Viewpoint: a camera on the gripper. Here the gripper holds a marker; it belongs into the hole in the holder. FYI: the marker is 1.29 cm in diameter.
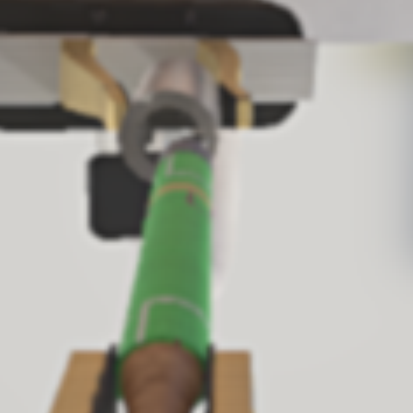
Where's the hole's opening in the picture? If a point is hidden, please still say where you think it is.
(168, 138)

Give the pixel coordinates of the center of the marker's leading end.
(186, 162)

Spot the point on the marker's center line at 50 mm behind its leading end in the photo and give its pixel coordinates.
(177, 242)

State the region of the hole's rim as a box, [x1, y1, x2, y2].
[136, 107, 200, 168]

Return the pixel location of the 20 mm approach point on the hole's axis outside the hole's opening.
(163, 159)

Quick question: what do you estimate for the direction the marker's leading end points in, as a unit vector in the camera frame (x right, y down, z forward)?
[-0.05, -0.32, 0.95]

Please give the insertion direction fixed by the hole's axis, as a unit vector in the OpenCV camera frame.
[-0.03, -0.31, 0.95]

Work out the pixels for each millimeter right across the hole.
3.7

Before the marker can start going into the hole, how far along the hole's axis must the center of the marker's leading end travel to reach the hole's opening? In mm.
Hard to tell at this size: roughly 6 to 30 mm. A closer look would help.

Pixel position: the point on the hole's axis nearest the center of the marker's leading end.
(161, 166)

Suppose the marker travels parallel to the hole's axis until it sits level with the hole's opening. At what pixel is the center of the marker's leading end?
(190, 134)

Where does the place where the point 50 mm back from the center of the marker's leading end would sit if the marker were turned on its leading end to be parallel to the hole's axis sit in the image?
(173, 240)
